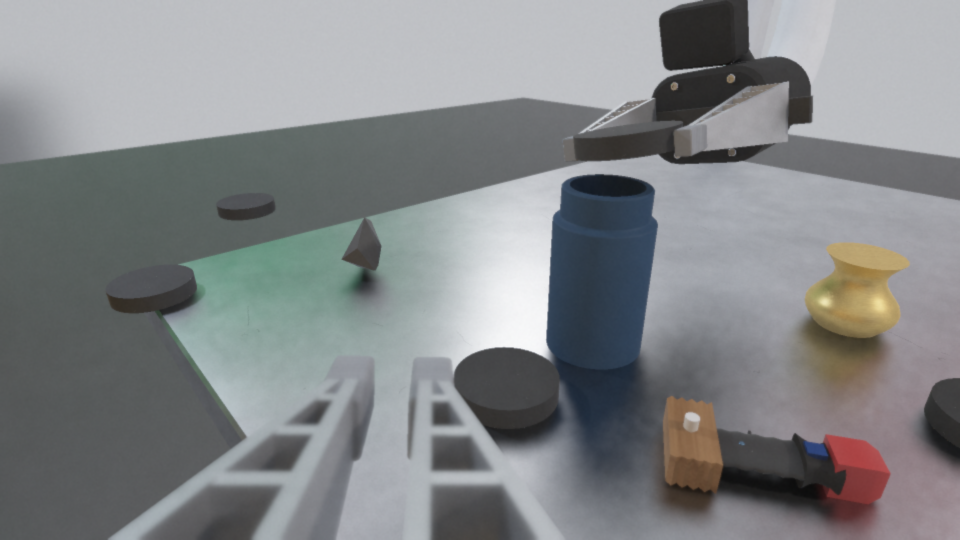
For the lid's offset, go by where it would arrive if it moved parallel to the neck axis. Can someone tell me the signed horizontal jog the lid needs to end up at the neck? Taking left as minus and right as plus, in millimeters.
-8.2 mm
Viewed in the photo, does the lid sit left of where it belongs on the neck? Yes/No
No
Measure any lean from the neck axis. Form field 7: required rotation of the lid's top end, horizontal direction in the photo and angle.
Right, 10°
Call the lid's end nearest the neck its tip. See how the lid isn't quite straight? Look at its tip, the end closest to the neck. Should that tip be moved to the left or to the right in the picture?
Left
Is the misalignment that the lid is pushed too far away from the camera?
Yes
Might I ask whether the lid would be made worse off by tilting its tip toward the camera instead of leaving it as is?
Yes
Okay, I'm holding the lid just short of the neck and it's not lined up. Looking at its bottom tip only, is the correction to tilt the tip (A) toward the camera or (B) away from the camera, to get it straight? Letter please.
B
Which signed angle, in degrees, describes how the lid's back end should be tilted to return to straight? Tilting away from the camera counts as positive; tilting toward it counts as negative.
-5°
